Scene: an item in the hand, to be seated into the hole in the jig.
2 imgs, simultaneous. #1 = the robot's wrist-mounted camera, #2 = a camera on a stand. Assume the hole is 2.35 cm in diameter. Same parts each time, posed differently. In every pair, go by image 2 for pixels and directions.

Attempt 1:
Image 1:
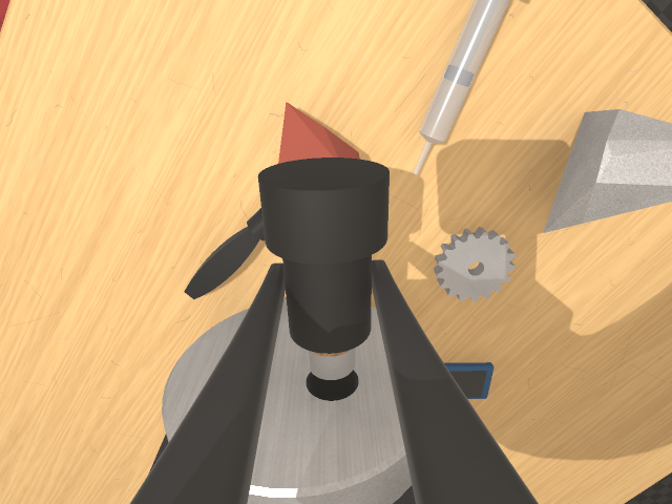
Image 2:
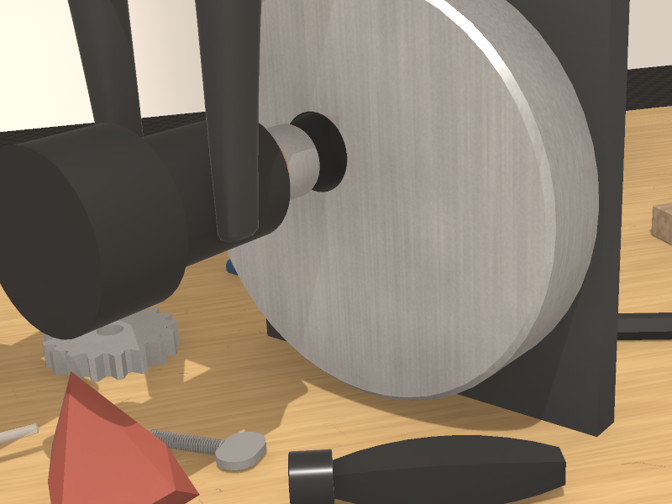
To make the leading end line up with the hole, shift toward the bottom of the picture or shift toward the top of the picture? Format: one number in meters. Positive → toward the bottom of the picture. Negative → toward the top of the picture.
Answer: 0.000

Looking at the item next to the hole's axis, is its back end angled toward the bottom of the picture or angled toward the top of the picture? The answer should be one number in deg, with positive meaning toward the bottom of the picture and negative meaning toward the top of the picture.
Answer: 0

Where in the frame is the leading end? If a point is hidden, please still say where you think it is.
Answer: (293, 159)

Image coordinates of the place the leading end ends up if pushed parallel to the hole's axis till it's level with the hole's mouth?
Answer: (315, 152)

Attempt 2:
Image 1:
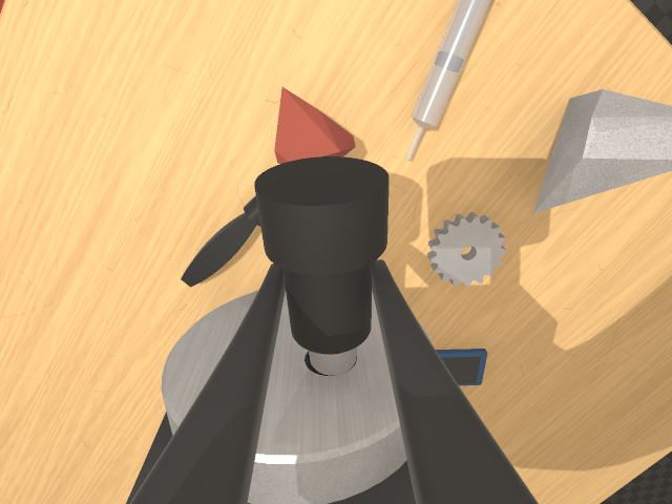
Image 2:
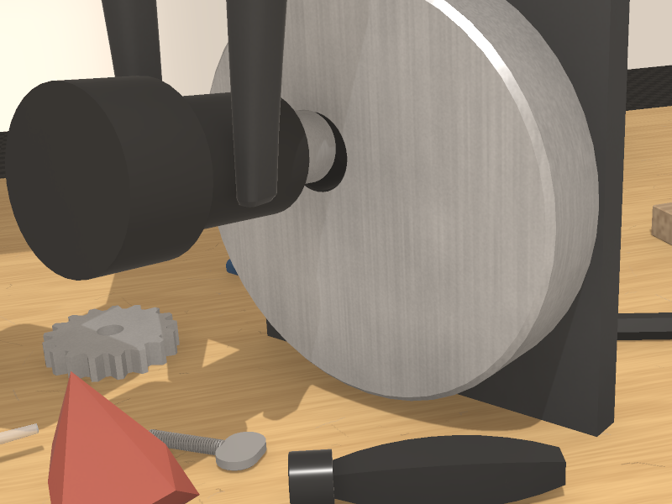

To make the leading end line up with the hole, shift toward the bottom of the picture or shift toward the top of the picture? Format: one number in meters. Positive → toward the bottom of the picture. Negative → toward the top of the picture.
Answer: 0.002

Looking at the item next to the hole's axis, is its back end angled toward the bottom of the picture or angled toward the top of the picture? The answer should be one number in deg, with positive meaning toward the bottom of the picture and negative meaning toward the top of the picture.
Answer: -6

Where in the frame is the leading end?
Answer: (308, 146)

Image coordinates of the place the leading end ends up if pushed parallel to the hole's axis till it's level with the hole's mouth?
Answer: (312, 145)

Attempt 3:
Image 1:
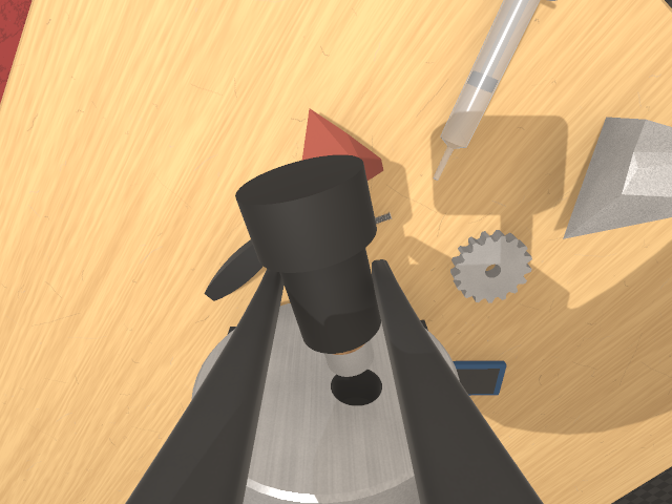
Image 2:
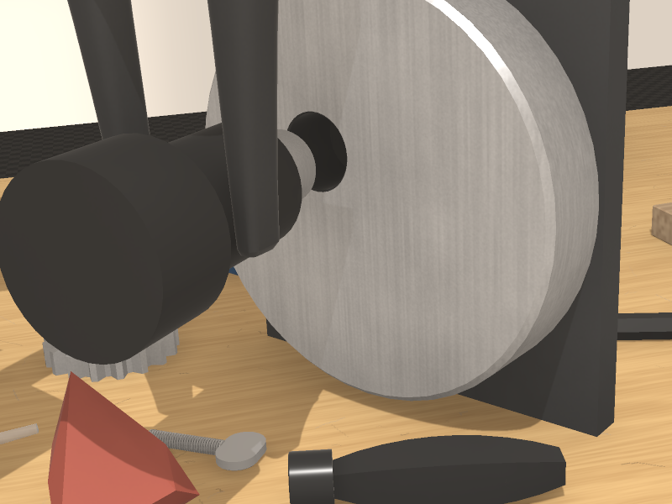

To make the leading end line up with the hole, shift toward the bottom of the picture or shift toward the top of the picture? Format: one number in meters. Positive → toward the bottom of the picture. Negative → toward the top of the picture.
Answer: -0.001

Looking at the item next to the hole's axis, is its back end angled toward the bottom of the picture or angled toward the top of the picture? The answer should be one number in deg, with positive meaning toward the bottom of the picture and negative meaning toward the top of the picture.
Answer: 4

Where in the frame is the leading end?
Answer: (284, 165)

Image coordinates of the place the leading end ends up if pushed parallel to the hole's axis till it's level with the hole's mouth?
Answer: (321, 153)

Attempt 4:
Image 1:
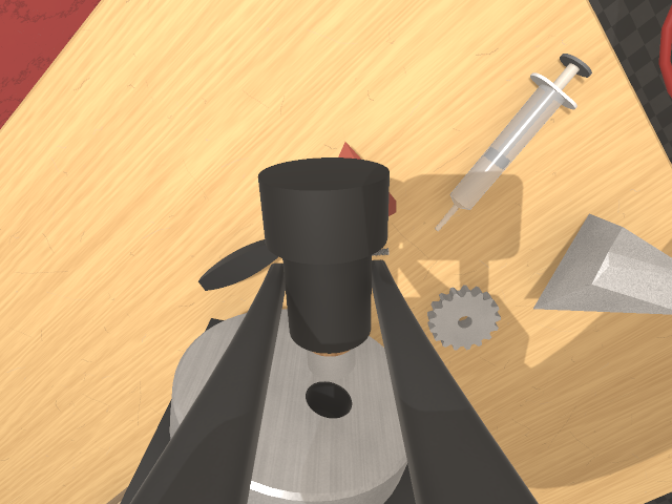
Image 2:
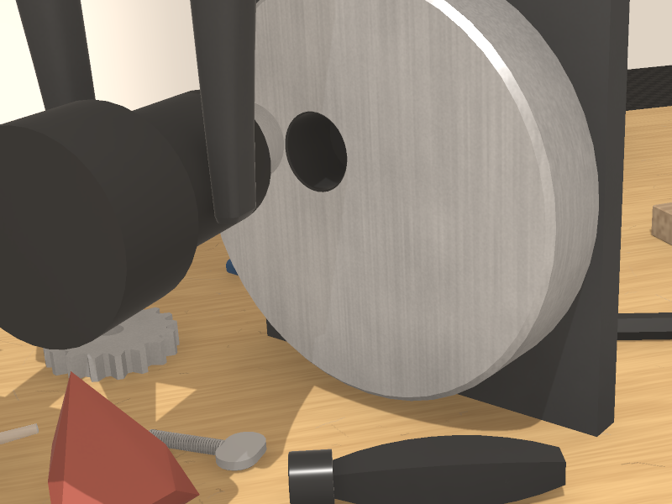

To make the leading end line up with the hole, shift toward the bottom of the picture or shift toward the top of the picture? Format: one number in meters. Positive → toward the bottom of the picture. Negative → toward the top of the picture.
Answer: 0.009

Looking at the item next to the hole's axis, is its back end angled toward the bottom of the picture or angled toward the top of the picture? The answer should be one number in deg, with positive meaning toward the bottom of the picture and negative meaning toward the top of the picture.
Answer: 5

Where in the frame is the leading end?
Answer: (250, 140)

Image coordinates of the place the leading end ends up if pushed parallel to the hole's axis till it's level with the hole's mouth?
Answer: (327, 116)

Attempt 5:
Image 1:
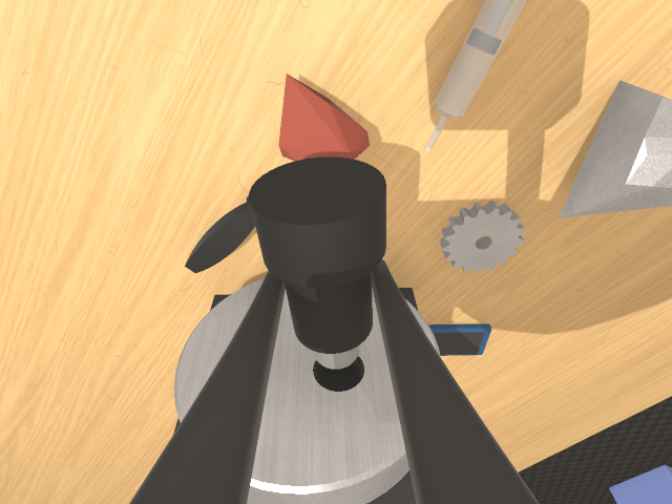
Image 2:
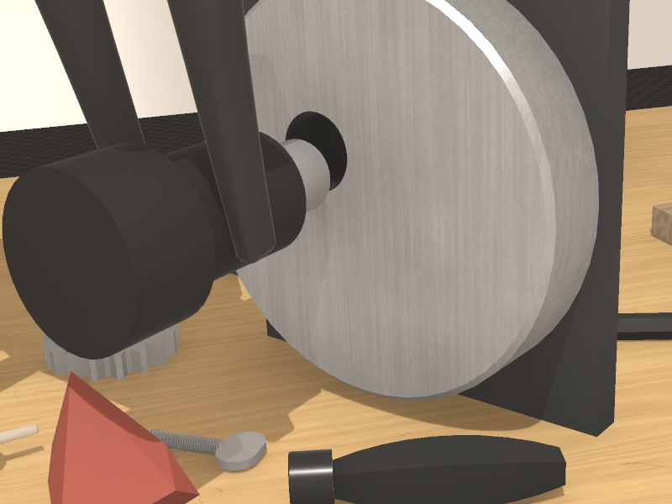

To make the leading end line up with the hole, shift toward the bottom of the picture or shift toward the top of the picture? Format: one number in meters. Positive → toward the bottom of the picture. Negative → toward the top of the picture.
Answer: -0.005

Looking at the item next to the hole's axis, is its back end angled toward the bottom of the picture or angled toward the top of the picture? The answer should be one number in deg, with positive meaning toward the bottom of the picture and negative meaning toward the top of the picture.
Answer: 1

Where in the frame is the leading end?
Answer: (302, 174)

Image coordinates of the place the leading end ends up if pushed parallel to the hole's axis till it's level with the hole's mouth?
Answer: (318, 168)
